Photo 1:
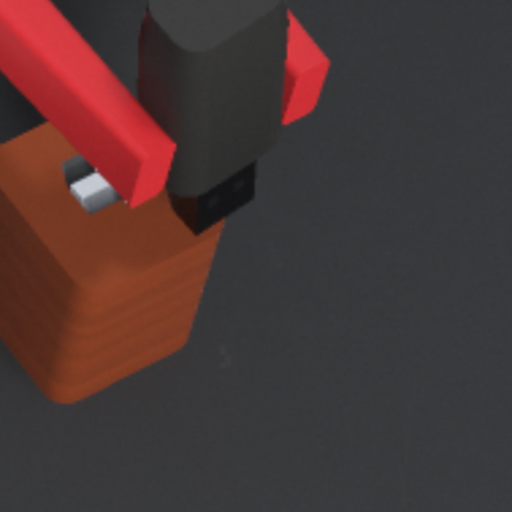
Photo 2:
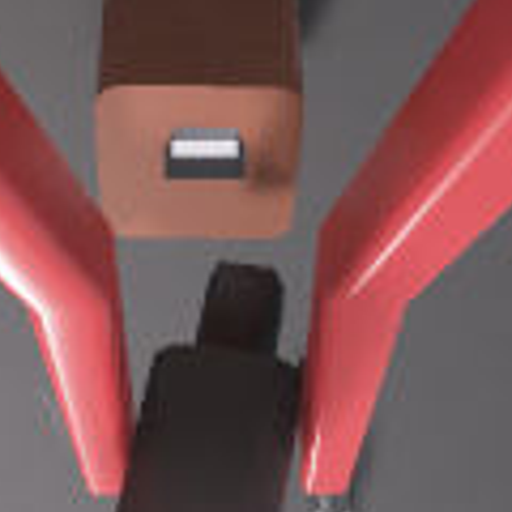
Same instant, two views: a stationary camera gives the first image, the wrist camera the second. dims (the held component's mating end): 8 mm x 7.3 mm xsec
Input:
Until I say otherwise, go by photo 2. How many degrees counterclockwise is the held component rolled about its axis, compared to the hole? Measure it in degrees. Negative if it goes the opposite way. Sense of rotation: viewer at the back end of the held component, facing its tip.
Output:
2

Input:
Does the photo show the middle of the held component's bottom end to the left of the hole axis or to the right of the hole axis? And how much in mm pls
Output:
right, 4.0 mm

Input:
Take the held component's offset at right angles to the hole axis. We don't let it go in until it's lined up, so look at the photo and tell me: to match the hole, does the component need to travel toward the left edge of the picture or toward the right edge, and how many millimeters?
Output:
Toward the left edge, 4.0 mm

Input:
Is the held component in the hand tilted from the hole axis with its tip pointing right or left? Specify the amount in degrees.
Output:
right, 10 degrees

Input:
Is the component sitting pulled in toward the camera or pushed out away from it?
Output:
Pushed out away from the camera, 12.0 mm.
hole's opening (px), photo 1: (100, 176)
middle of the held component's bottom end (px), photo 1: (204, 196)
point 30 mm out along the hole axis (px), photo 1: (143, 14)
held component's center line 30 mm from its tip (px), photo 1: (212, 52)
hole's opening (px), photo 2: (205, 153)
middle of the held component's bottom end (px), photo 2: (247, 284)
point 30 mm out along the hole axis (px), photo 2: (205, 405)
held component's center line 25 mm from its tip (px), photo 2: (205, 491)
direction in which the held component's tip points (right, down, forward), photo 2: [0.19, -0.85, 0.49]
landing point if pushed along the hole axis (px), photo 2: (245, 230)
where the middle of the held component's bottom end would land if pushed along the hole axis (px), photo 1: (193, 234)
